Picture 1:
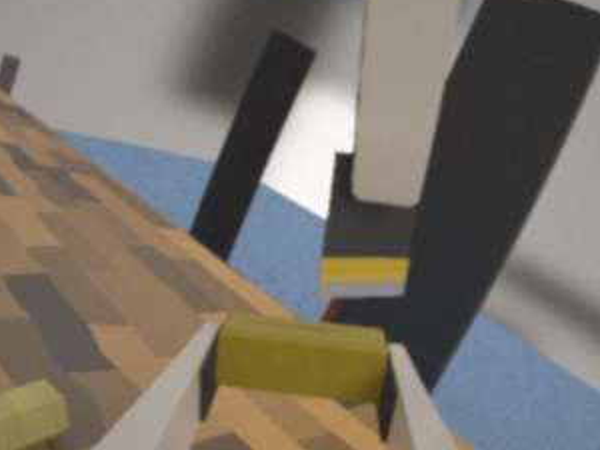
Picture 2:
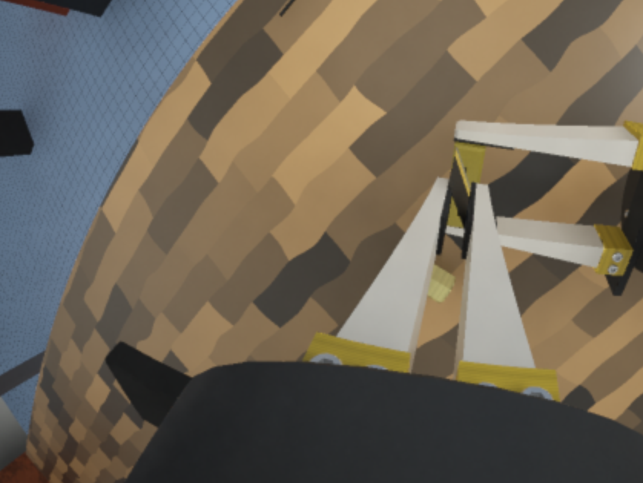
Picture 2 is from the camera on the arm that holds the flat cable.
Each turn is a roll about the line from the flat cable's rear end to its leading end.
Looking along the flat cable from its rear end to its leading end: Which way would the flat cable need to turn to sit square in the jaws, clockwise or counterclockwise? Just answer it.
clockwise

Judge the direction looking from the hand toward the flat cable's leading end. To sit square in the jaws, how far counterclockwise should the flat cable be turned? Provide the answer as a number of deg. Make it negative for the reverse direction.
-25

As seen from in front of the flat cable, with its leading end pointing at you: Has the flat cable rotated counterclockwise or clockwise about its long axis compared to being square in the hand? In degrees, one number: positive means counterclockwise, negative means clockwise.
-25

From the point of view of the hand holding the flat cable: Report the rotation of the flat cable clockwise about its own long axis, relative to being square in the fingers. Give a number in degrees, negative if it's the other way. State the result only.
-25
